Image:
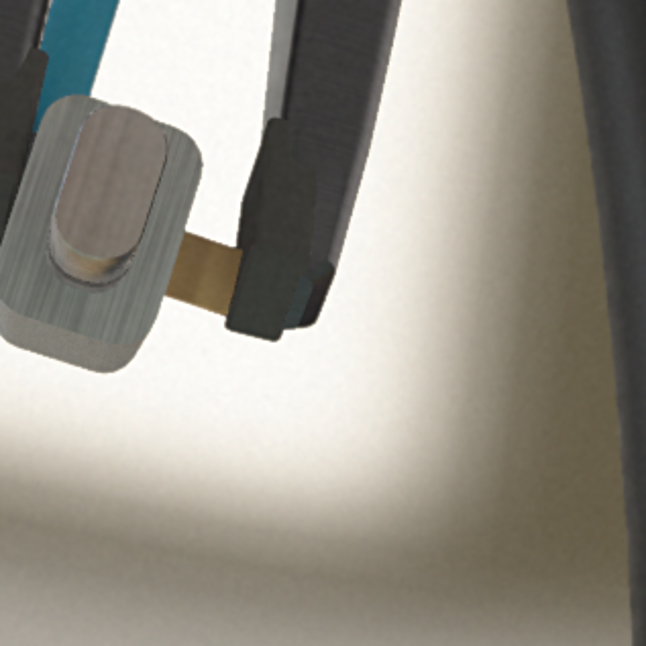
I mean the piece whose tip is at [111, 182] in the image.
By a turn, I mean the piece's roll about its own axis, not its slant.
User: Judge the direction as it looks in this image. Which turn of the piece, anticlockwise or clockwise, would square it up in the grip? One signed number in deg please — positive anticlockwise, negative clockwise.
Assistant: 5
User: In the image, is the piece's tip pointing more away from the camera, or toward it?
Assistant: toward
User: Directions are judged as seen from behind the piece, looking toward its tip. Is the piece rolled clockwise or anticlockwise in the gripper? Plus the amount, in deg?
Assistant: anticlockwise, 5°
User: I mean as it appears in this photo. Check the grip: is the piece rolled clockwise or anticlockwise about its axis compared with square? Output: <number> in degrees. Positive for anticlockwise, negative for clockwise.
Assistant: -5
